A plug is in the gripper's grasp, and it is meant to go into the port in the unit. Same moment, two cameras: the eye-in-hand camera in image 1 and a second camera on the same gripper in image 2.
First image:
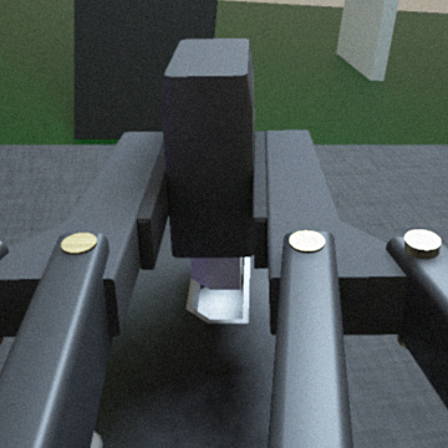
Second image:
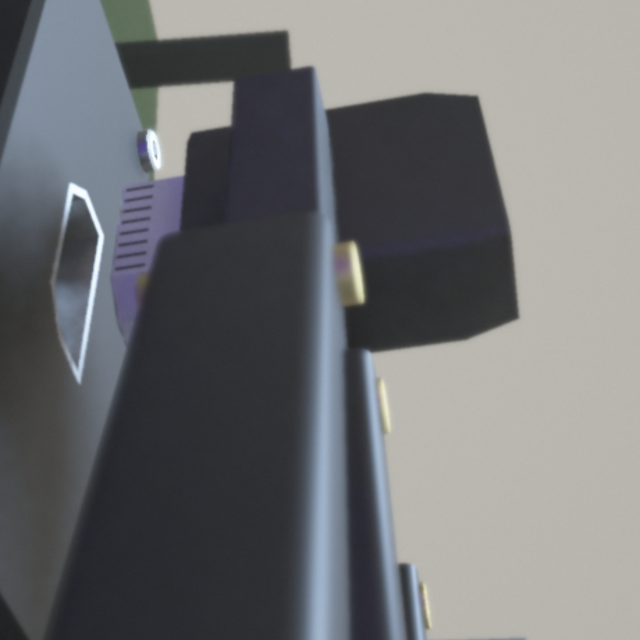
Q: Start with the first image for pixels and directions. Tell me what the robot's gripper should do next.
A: It's lined up and straight, so slide it straight in.
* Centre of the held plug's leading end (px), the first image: (218,255)
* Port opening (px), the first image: (219,281)
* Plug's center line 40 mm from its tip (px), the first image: (211,73)
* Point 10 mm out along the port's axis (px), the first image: (218,241)
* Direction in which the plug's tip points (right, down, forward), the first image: [0.02, 0.94, 0.35]
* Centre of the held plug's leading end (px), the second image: (128,260)
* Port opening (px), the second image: (76,269)
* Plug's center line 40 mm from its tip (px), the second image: (466,207)
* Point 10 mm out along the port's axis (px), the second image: (157,256)
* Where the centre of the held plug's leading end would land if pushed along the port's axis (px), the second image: (76,267)
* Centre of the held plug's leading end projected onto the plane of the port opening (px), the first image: (219,280)
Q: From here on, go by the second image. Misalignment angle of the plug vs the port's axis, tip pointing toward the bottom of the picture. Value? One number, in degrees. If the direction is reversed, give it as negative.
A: 0
